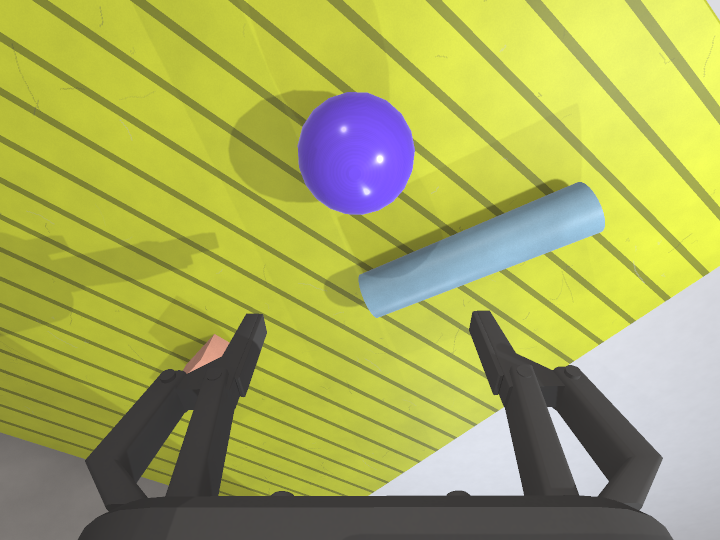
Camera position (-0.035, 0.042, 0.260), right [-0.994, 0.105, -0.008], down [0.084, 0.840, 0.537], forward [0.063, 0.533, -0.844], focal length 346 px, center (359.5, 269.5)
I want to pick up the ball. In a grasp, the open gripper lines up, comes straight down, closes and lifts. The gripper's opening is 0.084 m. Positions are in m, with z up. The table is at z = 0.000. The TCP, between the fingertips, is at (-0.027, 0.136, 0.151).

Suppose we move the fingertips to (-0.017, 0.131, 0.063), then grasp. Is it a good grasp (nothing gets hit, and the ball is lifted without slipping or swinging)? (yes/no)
no

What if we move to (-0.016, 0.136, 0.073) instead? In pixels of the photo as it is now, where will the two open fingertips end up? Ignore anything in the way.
(278, 238) and (417, 235)

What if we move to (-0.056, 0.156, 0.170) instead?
(338, 386) and (554, 384)

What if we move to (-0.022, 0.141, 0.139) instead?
(264, 313) and (451, 311)

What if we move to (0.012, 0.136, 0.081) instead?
(228, 248) and (370, 246)

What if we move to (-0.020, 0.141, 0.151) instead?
(253, 333) and (453, 331)

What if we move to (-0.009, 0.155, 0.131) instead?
(248, 326) and (419, 324)

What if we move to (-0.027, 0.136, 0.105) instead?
(286, 263) and (446, 261)

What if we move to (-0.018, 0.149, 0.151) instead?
(252, 347) and (447, 344)
